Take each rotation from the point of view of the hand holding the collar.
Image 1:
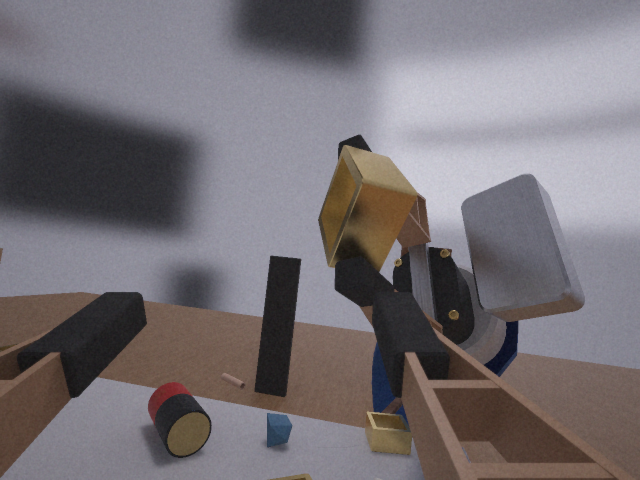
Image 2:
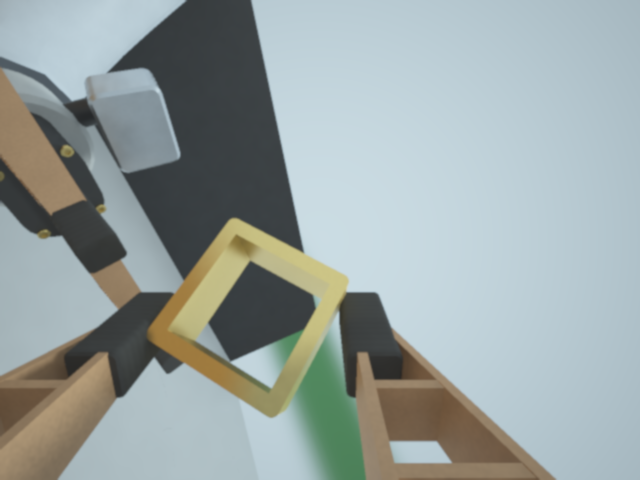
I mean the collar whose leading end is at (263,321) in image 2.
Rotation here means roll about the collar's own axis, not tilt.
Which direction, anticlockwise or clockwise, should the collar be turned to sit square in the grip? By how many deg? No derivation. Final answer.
29 degrees anticlockwise

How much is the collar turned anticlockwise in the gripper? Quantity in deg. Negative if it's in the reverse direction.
-29
